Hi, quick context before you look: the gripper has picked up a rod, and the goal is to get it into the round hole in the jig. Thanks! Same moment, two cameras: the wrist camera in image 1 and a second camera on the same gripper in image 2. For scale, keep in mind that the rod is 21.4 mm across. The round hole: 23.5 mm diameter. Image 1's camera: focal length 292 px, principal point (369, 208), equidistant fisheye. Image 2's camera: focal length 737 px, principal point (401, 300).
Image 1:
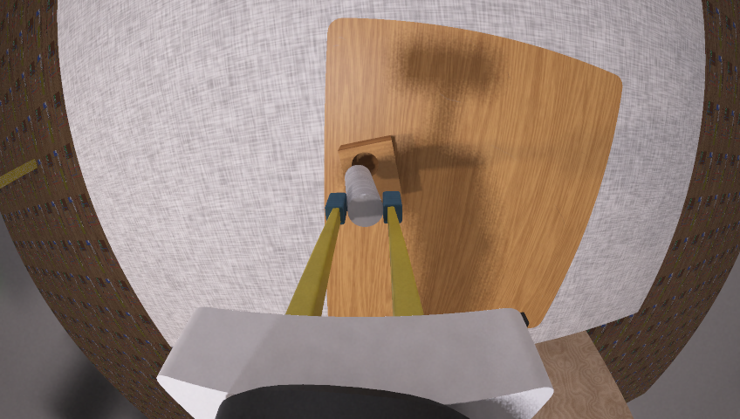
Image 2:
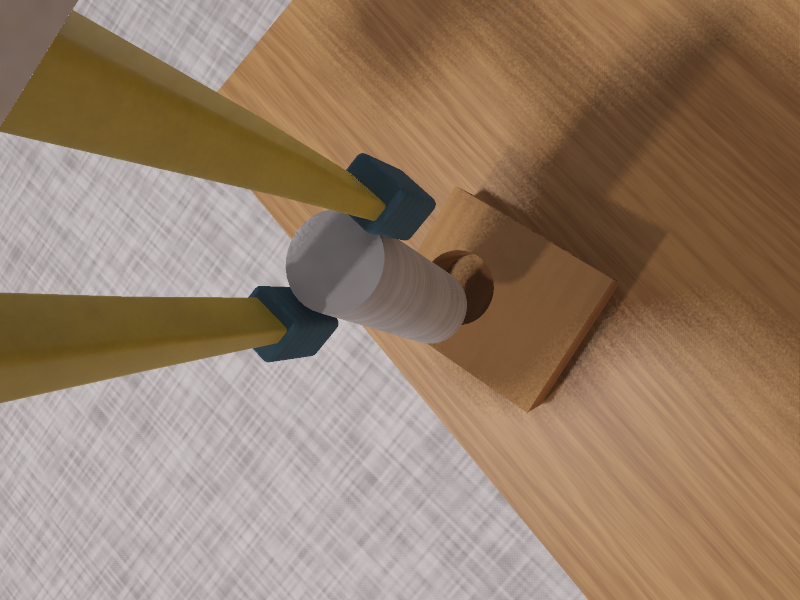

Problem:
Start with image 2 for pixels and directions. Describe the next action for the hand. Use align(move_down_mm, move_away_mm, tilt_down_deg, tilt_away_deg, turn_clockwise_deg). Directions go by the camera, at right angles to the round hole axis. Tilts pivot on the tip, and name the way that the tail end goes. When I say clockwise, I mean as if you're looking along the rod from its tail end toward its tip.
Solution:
align(-5.9, -0.6, 8, 2, 0)
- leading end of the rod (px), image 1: (358, 177)
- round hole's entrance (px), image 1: (365, 165)
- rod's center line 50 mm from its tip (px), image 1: (363, 200)
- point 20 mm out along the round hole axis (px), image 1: (364, 172)
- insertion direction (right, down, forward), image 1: [0.02, -0.44, 0.90]
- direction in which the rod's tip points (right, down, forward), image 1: [-0.10, -0.39, 0.92]
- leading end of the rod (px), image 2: (430, 306)
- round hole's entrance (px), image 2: (457, 287)
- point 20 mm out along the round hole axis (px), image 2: (436, 285)
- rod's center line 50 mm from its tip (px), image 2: (365, 275)
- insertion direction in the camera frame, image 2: [0.37, 0.01, 0.93]
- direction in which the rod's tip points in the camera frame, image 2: [0.32, 0.14, 0.94]
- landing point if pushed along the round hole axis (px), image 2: (454, 306)
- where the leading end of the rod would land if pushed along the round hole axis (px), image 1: (359, 168)

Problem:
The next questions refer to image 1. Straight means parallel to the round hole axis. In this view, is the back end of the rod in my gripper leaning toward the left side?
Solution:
No

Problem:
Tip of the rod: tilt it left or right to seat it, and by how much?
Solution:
Right by 6.8°
